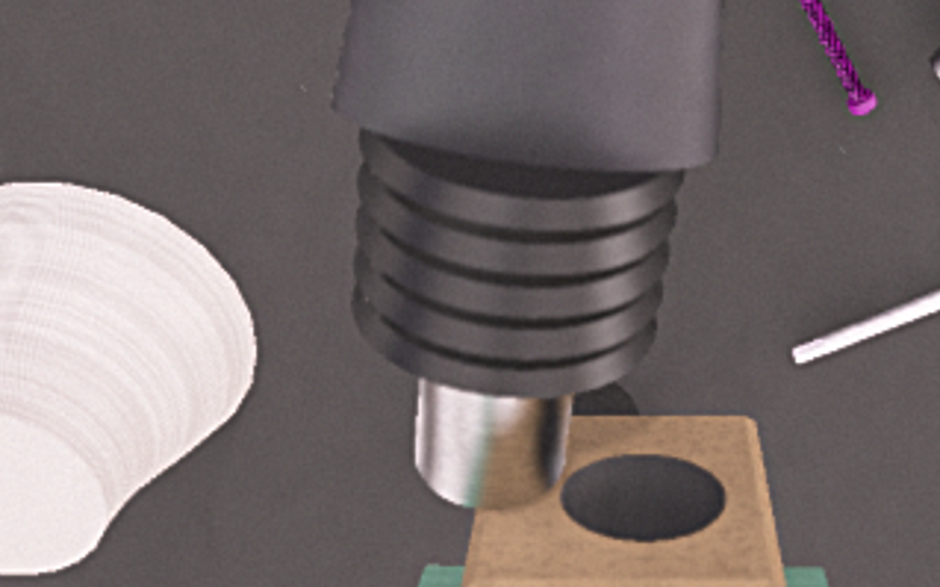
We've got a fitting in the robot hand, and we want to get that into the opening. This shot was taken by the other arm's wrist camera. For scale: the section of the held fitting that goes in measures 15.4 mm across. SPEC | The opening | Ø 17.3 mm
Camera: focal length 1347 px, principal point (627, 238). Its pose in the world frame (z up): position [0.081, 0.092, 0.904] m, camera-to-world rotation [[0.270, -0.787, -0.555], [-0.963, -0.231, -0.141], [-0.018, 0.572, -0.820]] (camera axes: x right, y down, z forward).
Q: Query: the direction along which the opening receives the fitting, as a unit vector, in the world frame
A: [-0.93, -0.26, 0.25]
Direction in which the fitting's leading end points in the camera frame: [-0.14, 0.86, 0.49]

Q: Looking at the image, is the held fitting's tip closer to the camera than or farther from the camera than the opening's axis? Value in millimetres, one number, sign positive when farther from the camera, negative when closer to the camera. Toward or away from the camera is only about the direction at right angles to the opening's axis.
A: 2

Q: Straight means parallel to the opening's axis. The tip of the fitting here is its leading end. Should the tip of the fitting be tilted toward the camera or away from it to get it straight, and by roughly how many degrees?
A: Toward the camera, 10°
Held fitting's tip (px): (489, 462)

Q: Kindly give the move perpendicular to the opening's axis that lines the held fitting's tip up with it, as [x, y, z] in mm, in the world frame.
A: [4.6, -15.3, 1.3]
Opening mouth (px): (643, 495)
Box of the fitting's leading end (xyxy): [418, 418, 558, 509]

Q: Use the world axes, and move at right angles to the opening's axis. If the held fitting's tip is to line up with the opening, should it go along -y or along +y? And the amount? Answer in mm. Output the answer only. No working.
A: -y, 15 mm

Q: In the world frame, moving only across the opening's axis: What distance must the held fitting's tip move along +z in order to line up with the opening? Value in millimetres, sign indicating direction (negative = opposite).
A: 1
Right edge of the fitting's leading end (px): (558, 467)
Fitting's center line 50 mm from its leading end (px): (540, 6)
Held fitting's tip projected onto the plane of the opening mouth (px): (489, 486)
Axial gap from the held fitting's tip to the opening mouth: 3 mm
